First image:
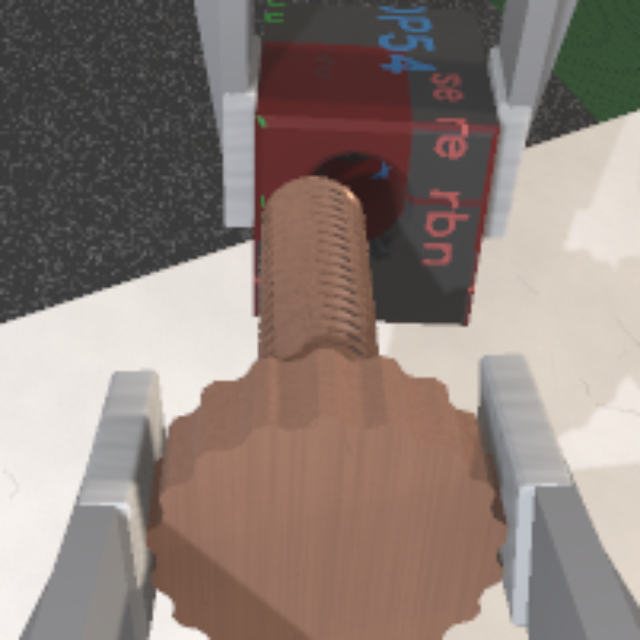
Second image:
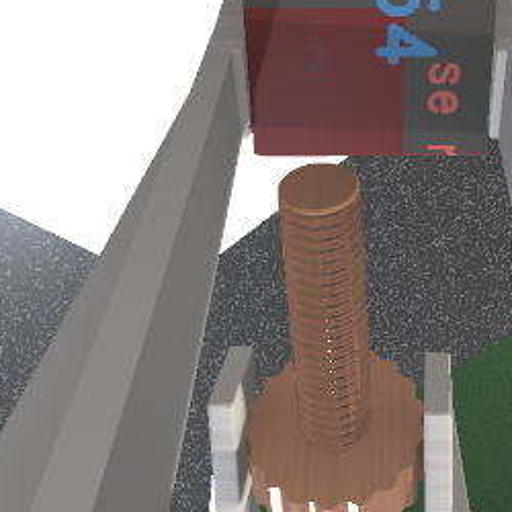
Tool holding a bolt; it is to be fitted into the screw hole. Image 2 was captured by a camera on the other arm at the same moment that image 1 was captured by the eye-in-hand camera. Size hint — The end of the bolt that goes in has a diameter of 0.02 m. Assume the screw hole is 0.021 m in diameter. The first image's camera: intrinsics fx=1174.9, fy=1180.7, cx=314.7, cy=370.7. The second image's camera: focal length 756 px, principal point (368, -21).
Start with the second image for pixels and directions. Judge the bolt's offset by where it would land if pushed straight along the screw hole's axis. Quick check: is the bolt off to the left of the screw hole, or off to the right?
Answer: It's off to the left.
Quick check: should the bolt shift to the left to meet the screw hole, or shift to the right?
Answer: It should shift to the right.
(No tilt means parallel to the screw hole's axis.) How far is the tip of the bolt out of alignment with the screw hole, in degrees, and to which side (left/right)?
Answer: 2 degrees, left
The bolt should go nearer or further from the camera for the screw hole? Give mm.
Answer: Further, 5.4 mm.
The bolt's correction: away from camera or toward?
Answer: Away from the camera.
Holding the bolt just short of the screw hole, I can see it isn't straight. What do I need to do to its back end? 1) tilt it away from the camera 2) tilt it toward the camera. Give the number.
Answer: 1
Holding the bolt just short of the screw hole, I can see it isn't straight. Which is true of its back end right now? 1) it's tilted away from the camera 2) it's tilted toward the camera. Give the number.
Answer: 2
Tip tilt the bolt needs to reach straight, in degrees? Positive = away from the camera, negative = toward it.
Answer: -3°
